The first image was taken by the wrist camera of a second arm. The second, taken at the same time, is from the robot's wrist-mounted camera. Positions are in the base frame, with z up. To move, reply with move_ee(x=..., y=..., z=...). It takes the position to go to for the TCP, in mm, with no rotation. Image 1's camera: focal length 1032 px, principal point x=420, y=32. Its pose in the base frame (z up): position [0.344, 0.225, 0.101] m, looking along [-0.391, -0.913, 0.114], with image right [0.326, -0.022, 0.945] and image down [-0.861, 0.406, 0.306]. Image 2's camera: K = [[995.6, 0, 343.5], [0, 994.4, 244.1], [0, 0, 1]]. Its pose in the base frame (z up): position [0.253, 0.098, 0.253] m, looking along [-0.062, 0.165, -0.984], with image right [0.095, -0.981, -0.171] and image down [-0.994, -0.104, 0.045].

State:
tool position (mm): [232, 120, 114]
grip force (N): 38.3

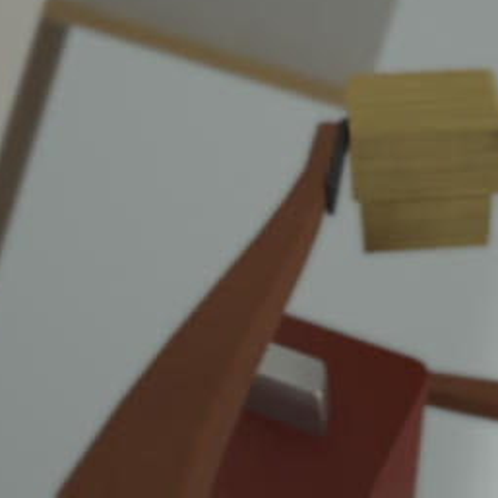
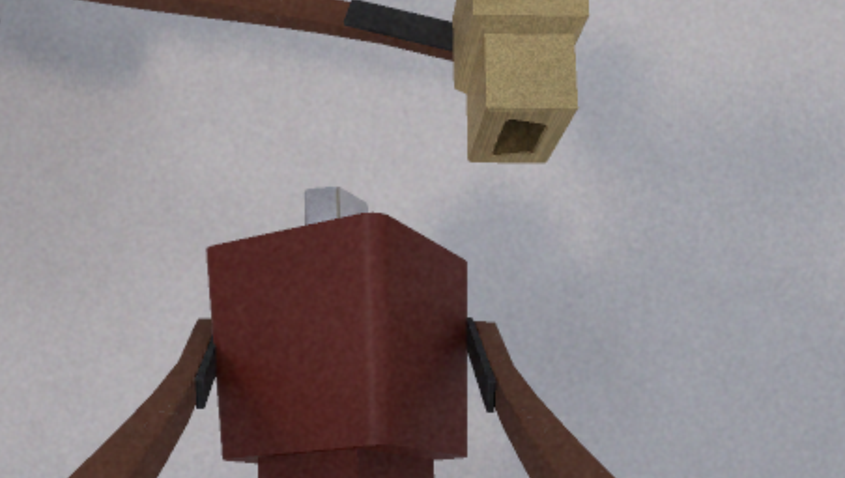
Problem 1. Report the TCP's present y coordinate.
120

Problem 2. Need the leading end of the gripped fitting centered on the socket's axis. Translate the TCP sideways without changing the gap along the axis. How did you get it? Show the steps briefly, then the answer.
Now at [232, 120, 114]
Move by [8, -25, 15]
x: 232 + 8 = 240
y: 120 - 25 = 95
z: 114 + 15 = 129
Answer: move_ee(x=240, y=95, z=129)
